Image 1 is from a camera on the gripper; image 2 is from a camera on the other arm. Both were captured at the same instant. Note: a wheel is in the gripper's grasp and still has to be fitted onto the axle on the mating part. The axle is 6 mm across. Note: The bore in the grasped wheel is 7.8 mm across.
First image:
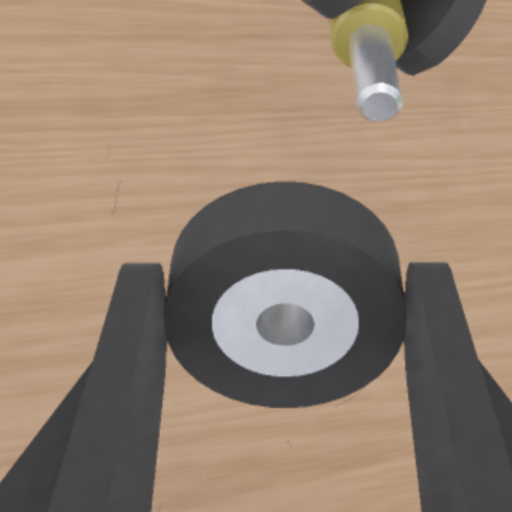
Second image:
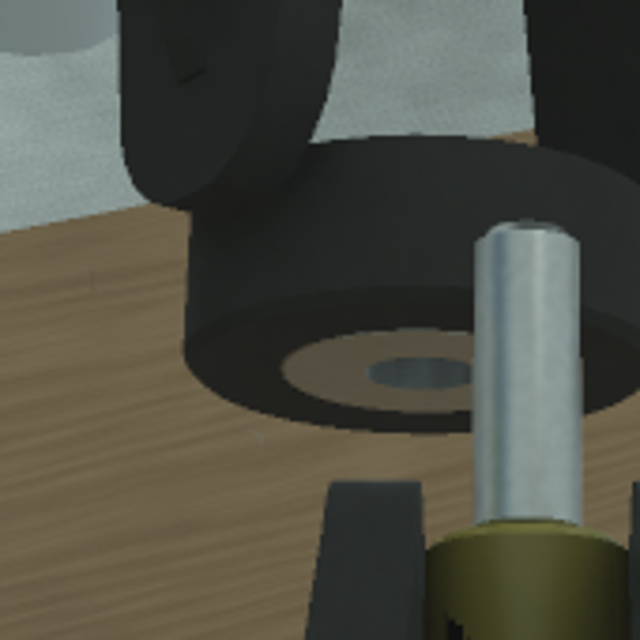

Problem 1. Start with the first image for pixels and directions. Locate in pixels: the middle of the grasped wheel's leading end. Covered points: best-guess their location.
(285, 269)
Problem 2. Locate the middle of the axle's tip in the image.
(380, 106)
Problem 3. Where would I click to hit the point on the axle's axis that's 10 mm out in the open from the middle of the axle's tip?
(387, 151)
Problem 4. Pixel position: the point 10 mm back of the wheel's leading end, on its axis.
(285, 320)
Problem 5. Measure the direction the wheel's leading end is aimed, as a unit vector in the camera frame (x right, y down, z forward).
[0.00, -0.52, 0.85]
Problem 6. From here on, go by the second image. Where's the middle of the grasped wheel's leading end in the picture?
(422, 373)
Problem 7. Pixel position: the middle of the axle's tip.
(527, 234)
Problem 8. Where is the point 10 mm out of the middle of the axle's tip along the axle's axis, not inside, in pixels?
(527, 72)
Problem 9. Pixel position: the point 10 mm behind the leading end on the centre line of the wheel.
(424, 234)
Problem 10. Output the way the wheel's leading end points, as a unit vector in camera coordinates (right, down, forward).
[0.00, 0.92, -0.40]
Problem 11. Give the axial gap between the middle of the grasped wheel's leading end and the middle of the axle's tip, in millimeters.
0 mm
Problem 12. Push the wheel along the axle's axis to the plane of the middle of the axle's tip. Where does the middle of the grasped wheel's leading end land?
(422, 377)
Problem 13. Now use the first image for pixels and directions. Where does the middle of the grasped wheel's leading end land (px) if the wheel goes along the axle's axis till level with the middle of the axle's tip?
(285, 268)
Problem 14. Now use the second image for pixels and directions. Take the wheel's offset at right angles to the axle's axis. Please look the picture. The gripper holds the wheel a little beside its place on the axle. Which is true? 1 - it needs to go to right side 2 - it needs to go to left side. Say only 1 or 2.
1
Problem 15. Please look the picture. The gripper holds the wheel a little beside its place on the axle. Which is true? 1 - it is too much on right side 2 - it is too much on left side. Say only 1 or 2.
2
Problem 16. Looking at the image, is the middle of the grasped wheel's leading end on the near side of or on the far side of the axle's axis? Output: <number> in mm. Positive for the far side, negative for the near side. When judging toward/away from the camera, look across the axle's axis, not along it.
+29
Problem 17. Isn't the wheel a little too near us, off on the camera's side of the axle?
No
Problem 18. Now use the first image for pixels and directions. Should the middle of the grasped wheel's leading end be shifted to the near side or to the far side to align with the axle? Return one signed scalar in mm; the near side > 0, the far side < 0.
+26
